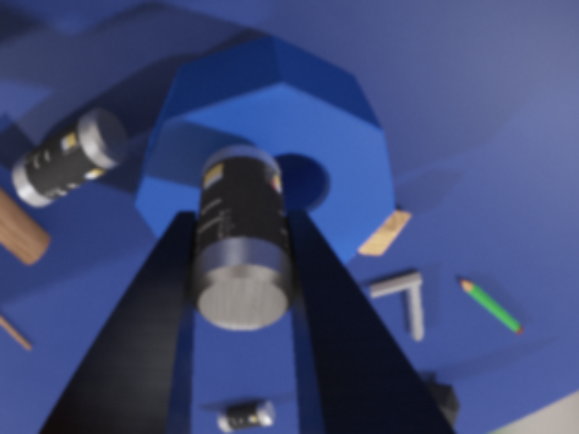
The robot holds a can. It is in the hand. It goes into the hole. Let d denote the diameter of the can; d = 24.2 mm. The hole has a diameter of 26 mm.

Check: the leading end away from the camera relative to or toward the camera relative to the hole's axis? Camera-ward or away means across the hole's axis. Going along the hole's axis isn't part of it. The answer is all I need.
toward

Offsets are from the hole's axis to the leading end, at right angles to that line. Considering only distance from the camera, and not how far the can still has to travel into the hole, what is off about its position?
It is too close to the camera

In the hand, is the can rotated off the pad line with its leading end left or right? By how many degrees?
0°

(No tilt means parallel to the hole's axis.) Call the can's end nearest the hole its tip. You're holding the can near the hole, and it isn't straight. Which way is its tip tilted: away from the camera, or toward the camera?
away
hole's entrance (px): (288, 187)
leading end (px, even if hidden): (240, 174)
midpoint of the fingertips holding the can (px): (241, 223)
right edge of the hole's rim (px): (326, 184)
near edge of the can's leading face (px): (237, 147)
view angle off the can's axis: 36°
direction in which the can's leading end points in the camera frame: [-0.02, -0.68, 0.73]
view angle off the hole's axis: 40°
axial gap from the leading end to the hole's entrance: 3 mm
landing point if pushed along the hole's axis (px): (240, 169)
